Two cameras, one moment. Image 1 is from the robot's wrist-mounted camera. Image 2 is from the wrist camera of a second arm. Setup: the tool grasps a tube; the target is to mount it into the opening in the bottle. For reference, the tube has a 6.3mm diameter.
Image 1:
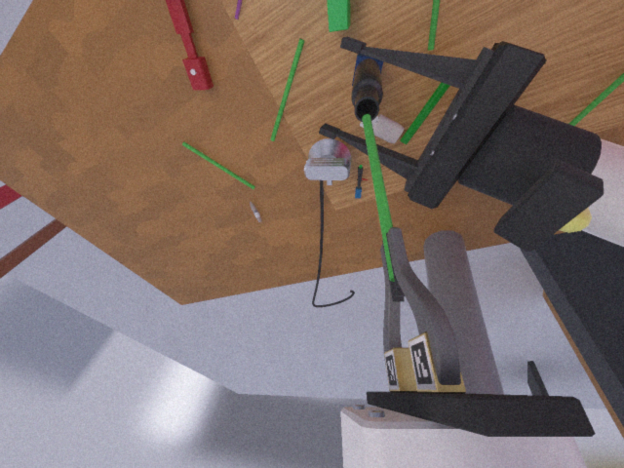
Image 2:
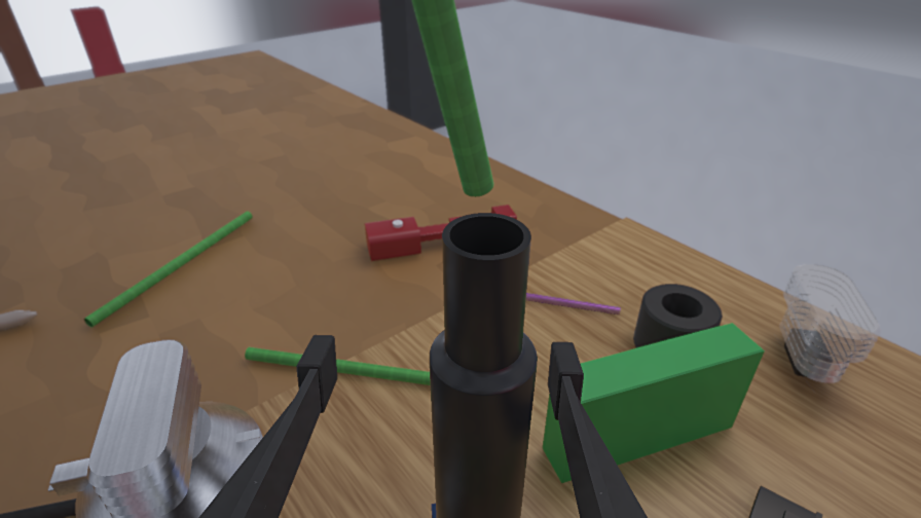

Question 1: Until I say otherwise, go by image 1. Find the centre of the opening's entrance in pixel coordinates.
(366, 109)
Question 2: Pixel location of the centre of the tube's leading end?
(366, 118)
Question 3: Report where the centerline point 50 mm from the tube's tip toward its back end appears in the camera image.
(375, 166)
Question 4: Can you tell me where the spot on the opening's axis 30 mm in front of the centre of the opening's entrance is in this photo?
(366, 124)
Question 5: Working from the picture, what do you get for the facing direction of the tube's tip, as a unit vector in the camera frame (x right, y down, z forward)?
[0.00, -0.85, 0.53]
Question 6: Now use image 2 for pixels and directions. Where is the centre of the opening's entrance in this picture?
(486, 234)
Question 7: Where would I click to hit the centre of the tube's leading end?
(478, 186)
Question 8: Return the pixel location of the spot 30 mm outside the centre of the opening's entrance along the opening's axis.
(490, 92)
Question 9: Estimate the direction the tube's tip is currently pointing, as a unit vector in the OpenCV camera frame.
[0.21, 0.68, 0.71]
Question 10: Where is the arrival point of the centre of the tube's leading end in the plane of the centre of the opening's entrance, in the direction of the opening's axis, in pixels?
(477, 236)
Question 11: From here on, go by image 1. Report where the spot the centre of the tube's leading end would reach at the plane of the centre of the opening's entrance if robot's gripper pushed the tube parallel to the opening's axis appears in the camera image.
(366, 112)
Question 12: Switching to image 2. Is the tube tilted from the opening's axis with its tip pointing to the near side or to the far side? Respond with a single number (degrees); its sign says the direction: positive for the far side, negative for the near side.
12
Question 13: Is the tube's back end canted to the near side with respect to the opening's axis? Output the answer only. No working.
Yes
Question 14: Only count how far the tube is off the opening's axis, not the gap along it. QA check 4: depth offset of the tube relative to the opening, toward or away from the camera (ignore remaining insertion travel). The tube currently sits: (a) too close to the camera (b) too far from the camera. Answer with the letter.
a
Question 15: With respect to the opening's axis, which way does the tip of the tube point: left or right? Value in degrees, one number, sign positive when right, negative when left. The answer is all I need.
12
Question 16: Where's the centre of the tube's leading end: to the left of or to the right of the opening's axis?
Left
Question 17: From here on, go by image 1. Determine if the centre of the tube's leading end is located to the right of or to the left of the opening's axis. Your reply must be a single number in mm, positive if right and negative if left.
0.0
